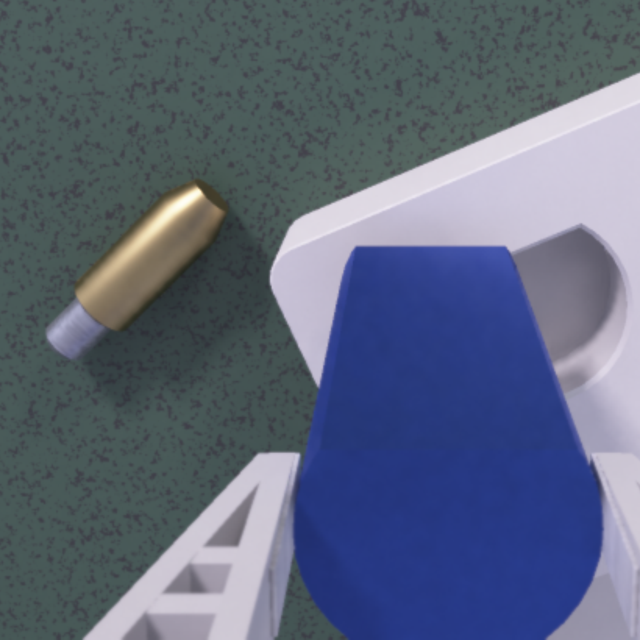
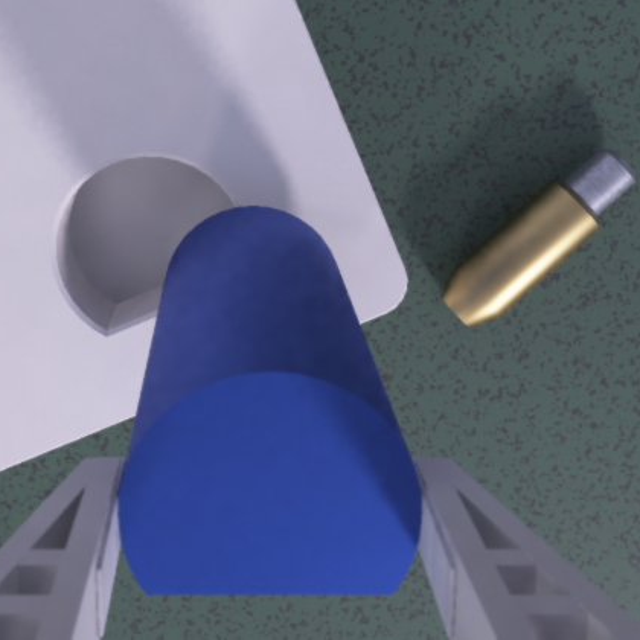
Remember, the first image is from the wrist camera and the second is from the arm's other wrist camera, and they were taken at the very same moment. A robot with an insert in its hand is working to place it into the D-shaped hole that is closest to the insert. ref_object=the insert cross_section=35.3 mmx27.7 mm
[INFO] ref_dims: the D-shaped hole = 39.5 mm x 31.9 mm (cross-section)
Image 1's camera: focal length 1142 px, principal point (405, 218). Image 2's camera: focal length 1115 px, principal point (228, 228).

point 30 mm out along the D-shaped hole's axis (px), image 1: (549, 360)
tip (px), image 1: (430, 296)
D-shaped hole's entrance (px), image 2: (150, 251)
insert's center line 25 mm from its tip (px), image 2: (255, 331)
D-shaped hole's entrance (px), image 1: (531, 311)
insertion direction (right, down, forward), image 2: [0.00, -0.22, 0.98]
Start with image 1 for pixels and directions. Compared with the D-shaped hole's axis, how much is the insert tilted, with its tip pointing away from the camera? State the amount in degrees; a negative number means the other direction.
0
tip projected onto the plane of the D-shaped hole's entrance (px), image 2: (251, 280)
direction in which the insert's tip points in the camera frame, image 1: [0.00, -0.22, 0.98]
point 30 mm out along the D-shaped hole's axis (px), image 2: (139, 291)
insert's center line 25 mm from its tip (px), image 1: (433, 336)
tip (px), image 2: (252, 292)
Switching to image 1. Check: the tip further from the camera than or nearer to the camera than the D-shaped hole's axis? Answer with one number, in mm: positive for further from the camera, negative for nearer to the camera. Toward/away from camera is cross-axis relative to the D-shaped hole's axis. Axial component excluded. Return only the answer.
-10.5
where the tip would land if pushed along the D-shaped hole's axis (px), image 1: (429, 282)
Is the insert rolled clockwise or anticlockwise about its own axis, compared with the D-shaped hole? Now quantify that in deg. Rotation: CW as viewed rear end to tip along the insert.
23° clockwise
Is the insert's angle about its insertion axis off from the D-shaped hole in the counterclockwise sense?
No.
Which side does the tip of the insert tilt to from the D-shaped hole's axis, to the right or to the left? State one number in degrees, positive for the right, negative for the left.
0
